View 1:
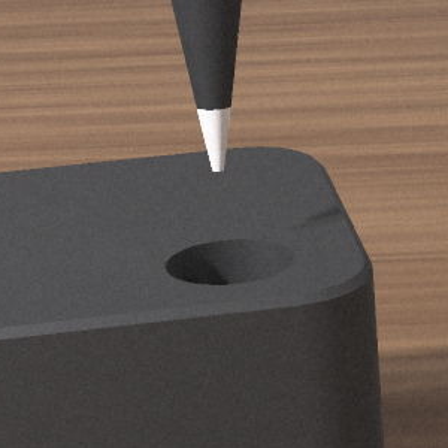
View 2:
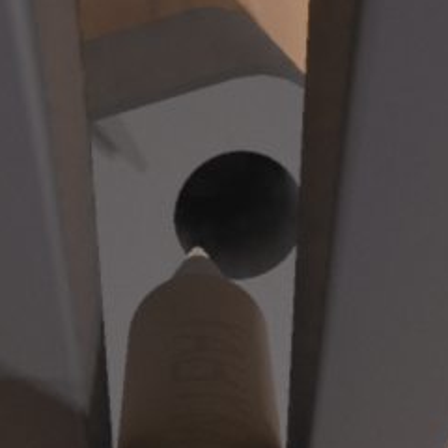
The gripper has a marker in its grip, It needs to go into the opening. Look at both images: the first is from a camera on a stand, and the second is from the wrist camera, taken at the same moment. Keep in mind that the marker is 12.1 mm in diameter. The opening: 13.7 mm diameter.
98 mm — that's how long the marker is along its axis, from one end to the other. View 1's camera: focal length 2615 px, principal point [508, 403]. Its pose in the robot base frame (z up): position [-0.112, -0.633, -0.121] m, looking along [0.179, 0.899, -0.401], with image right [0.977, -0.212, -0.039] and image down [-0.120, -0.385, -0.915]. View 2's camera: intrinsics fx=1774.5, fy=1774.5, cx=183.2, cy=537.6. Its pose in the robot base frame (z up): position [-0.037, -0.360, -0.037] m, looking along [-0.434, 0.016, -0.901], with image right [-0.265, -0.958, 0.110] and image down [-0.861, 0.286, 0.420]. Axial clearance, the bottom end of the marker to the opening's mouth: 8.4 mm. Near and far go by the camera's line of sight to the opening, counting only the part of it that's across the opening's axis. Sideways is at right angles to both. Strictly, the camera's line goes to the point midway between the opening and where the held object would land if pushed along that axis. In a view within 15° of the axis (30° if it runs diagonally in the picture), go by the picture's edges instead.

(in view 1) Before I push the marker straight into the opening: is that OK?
Not yet. Swing the marker's back end 6 degrees to the near side, pivoting on its leading end. Move the marker 5.5 mm to the near side. Then guide it straight in.
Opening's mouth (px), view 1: [230, 261]
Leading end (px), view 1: [218, 170]
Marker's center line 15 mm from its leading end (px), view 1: [208, 29]
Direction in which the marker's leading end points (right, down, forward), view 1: [0.03, 0.96, 0.29]
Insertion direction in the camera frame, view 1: [0.04, 0.92, 0.40]
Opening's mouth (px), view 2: [239, 216]
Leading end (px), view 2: [197, 253]
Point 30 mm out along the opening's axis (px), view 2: [285, 302]
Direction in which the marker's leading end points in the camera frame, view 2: [0.00, -0.42, 0.91]
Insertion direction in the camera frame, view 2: [-0.11, -0.42, 0.90]
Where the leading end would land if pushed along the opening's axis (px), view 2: [188, 231]
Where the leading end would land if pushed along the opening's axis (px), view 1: [224, 244]
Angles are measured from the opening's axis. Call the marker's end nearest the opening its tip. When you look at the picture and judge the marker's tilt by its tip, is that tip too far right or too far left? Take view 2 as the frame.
The tip is too far right.
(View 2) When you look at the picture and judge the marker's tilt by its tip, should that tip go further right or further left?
The tip should go further left.
